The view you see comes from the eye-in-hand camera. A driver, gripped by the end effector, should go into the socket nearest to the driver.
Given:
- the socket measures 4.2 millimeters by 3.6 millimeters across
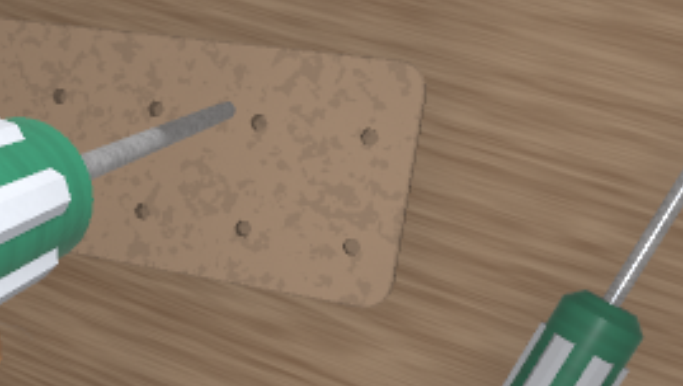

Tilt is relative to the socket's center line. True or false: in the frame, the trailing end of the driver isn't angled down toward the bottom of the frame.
False
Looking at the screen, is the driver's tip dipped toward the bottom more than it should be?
No
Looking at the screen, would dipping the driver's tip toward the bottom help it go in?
Yes
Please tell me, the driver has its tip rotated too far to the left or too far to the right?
Too far to the right.
